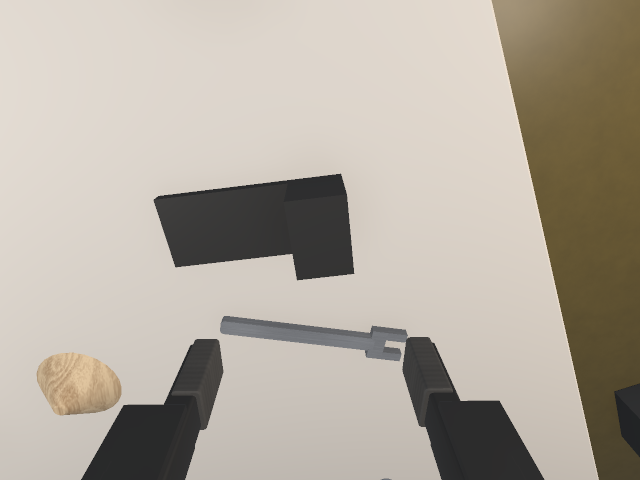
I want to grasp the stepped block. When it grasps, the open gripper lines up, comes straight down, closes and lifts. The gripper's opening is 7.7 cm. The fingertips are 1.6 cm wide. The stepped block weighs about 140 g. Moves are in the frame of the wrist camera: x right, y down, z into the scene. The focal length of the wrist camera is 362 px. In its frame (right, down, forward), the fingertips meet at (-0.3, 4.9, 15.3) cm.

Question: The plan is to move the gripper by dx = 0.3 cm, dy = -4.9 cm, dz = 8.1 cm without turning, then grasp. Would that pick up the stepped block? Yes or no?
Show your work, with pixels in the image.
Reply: Open fingertips: (261, 239) and (380, 239)
Their height above the table: 4.5 cm
Way in: clear.
The fingers overlap it by 0.5 cm from their tips.
Width at the pads: 4.0 cm
Once gripped, the pads press on it about 5° from head-on.
Weight: about 140 g
Center of mass: (289, 224), 2.2 cm horizontally from the middle of where it's gripped
The pads can hold that.
Answer: Yes

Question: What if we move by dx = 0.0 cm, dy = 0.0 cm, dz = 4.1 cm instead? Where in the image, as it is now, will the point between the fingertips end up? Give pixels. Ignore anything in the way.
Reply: (314, 330)

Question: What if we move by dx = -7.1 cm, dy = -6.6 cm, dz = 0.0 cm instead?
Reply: (145, 198)

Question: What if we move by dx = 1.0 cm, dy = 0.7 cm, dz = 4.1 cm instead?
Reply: (333, 344)

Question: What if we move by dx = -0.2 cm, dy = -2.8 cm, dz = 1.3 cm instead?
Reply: (308, 284)

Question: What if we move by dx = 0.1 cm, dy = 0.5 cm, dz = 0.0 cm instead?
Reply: (315, 366)

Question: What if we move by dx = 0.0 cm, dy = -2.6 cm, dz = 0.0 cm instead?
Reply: (313, 294)

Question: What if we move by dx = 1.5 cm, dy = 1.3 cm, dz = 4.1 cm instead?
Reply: (341, 354)
